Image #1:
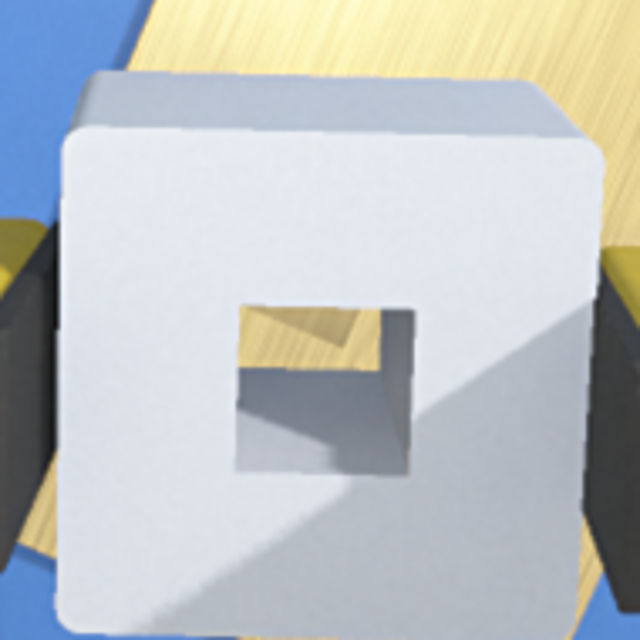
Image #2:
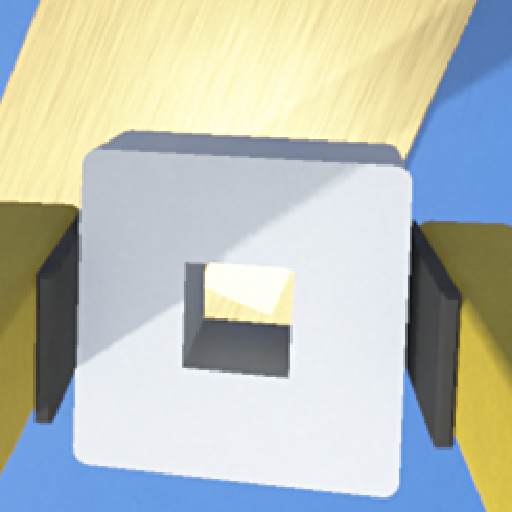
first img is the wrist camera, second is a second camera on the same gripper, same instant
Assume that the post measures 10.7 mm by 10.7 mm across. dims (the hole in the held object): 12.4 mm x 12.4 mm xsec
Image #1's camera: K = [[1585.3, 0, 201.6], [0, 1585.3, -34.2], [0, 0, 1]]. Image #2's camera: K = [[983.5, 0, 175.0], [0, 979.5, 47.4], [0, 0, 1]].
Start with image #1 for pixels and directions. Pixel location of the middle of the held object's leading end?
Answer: (306, 296)
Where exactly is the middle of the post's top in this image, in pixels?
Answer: (310, 268)
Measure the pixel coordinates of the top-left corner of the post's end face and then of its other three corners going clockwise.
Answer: (277, 188), (392, 236), (343, 349), (229, 300)
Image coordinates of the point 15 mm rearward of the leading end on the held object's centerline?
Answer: (320, 368)
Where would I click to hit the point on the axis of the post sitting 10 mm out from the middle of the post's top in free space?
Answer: (310, 300)
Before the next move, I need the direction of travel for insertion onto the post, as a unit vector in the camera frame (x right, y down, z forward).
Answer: [0.07, -0.06, 1.00]
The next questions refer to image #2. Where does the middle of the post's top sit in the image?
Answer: (250, 266)
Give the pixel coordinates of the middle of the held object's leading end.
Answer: (251, 275)
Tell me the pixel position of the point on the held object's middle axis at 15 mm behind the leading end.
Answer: (240, 308)
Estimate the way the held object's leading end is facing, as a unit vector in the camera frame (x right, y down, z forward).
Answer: [0.16, -0.04, 0.99]
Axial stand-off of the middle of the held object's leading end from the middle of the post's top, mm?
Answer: 5.8 mm
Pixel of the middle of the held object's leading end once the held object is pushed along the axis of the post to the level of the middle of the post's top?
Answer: (252, 260)
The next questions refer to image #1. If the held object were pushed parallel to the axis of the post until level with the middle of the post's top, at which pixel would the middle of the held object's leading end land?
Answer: (306, 278)
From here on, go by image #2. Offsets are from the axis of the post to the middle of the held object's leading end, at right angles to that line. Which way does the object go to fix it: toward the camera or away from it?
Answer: Away from the camera, 0.9 mm.
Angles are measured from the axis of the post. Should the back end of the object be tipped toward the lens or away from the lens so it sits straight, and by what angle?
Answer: Away from the lens, 4°
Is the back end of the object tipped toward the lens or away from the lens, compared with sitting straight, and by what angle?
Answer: Toward the lens, 4°
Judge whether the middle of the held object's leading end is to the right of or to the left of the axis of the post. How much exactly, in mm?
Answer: right, 0.3 mm
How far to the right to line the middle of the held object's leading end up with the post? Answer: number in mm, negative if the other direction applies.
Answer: -0.3
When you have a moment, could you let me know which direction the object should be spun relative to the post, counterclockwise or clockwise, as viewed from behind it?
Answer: Clockwise
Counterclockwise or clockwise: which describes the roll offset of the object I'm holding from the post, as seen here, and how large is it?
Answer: Counterclockwise, 21°.
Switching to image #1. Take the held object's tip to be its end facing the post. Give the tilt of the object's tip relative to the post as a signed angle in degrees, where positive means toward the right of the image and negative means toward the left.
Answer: -4°
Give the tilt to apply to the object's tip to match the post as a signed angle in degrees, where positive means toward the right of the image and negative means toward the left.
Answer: +4°
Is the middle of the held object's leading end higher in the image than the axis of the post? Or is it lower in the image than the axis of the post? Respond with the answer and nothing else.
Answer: lower
